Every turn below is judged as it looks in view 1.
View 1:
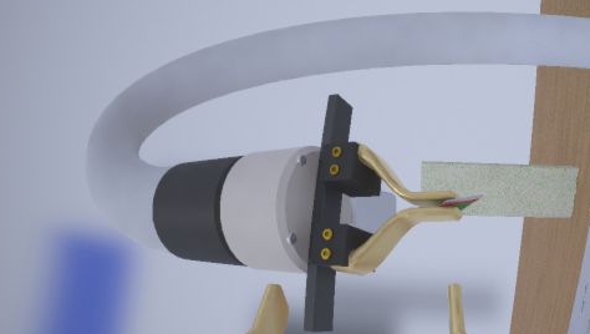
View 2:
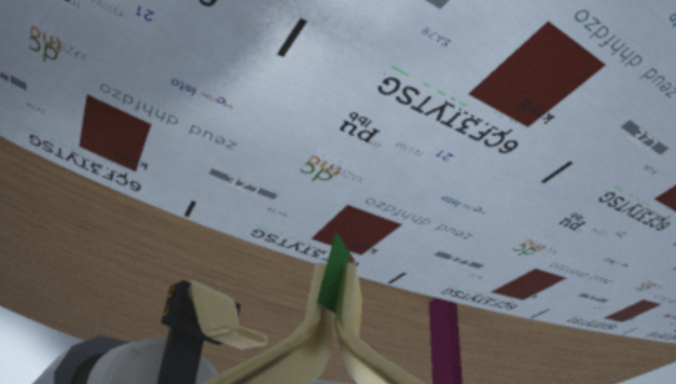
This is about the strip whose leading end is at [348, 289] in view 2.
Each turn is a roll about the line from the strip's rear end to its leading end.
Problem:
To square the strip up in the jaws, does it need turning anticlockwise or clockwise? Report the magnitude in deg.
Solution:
14 degrees clockwise

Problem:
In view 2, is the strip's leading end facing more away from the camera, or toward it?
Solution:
away
